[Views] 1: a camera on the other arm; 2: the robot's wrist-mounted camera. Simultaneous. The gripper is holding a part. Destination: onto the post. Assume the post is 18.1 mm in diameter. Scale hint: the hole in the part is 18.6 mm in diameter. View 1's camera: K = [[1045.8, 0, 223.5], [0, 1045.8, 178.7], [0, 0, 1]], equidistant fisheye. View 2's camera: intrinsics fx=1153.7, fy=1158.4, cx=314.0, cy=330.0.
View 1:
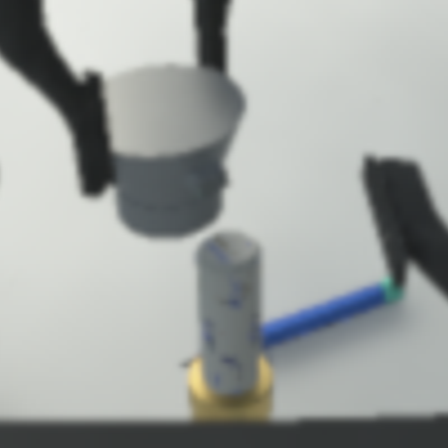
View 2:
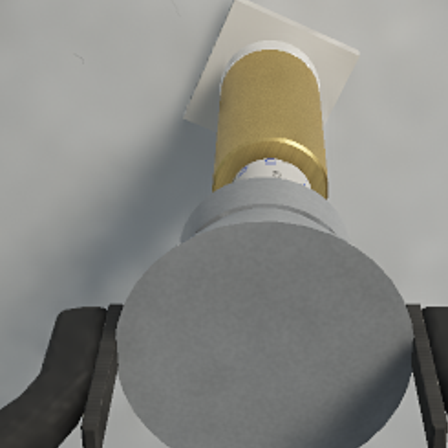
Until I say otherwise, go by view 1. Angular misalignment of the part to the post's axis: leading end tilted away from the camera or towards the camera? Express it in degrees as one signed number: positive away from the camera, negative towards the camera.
-2

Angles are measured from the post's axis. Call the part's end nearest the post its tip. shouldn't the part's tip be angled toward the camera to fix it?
no

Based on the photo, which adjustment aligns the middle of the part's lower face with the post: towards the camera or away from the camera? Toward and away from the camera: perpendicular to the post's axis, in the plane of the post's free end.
Towards

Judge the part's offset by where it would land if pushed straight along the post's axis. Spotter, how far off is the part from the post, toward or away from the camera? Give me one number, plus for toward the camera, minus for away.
-9.4 mm

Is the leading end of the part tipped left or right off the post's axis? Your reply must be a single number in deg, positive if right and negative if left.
2

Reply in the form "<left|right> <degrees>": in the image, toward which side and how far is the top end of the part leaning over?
left 2
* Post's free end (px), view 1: (229, 247)
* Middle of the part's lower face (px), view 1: (170, 206)
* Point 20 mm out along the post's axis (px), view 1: (228, 188)
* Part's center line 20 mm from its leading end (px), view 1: (164, 145)
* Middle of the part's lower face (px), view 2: (265, 256)
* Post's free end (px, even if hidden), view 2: (271, 322)
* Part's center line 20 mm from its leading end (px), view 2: (265, 316)
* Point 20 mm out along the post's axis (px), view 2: (271, 387)
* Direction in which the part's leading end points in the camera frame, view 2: [-0.04, -0.52, 0.86]
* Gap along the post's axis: 7.0 mm
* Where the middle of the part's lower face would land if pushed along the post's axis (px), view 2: (265, 236)
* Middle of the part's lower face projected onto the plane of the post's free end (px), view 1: (171, 226)

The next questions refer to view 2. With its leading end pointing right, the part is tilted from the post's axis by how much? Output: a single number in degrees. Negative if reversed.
0

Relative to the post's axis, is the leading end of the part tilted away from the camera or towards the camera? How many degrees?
3° away

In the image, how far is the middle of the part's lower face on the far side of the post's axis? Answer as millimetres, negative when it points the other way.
-18.1

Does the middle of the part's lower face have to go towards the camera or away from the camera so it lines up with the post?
Away
